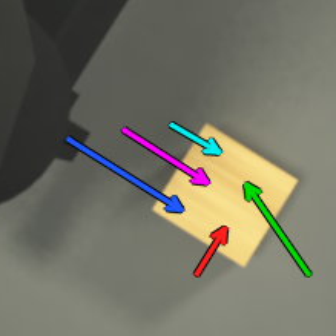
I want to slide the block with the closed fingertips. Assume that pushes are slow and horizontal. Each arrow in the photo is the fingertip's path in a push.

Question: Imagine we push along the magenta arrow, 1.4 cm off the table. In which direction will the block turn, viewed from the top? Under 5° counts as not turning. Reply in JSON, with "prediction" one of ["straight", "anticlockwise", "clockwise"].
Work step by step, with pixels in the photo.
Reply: The push goes from [124, 130] to [206, 182].
In the photo, it goes mostly right.
The center of mass is at [227, 195].
The push's line passes through the center of mass.
Pushing right, through the center of mass, slides it with almost no turn.
Answer: {"prediction": "straight"}
